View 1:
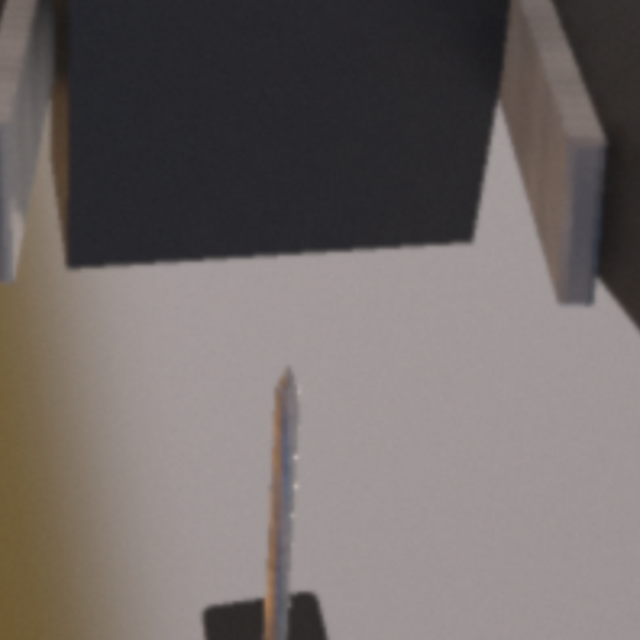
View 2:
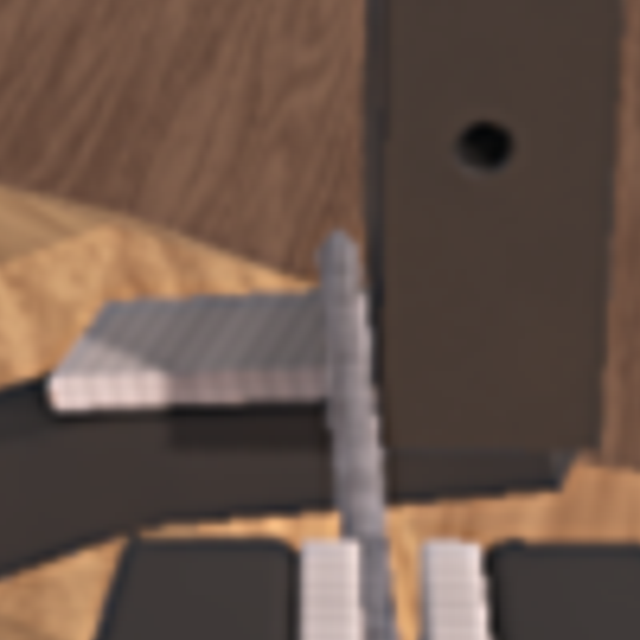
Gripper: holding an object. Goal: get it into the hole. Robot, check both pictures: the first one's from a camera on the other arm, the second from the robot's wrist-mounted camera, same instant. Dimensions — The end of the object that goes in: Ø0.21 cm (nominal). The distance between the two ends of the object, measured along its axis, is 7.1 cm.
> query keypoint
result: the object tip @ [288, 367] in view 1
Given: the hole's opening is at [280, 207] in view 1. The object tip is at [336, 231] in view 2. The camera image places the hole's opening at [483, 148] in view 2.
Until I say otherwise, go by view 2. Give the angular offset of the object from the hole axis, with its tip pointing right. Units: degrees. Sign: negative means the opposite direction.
-1

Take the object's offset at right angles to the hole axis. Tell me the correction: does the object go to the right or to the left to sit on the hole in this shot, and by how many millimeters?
To the right, 8 millimeters

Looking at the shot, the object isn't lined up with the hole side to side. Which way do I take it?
Right

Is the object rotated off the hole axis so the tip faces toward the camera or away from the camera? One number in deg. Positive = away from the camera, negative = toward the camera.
2

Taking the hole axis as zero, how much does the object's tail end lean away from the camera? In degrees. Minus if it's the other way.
-2
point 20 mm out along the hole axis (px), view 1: [265, 369]
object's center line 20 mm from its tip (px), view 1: [281, 515]
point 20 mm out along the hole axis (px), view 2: [504, 308]
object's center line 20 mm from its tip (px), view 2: [350, 390]
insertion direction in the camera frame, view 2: [0.11, -0.44, 0.89]
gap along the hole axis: 10 mm
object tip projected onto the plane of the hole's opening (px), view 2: [332, 153]
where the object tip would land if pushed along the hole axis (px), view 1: [297, 281]
